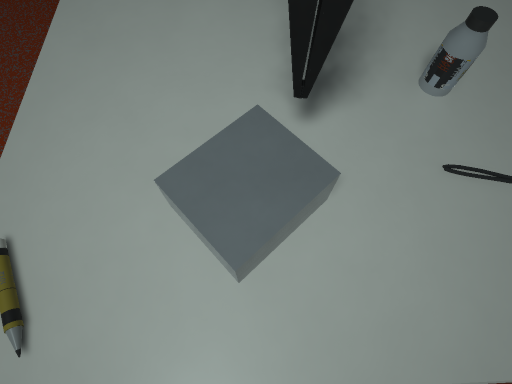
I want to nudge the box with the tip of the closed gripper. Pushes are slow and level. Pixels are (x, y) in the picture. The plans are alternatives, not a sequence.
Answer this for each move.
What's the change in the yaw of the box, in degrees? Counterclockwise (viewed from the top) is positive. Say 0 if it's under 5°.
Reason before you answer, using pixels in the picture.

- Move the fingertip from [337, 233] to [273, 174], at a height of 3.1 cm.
Center of mass: [248, 190]
Looking along the push, its line passes 3.7 cm right of the center of mass.
Pushing on the right turns it counterclockwise.
Answer: 29

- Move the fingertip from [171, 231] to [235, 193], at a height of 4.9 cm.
Center of mass: [248, 190]
The line of the push goes through the center of mass.
That leaves almost no lever to turn it.
Answer: 0

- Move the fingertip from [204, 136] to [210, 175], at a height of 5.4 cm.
Center of mass: [248, 190]
Looking along the push, its line passes 3.9 cm right of the center of mass.
Pushing on the right turns it counterclockwise.
Answer: 18

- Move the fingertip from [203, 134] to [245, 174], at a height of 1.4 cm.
Center of mass: [248, 190]
Looking along the push, its line passes 1.8 cm left of the center of mass.
Pushing on the left turns it clockwise.
Answer: -15

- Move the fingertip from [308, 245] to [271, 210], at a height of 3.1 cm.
Center of mass: [248, 190]
Looking along the push, its line passes 0.3 cm right of the center of mass.
That leaves almost no lever to turn it.
Answer: 0

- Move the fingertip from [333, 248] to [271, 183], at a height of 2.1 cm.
Center of mass: [248, 190]
Looking along the push, its line passes 3.1 cm right of the center of mass.
Pushing on the right turns it counterclockwise.
Answer: 25
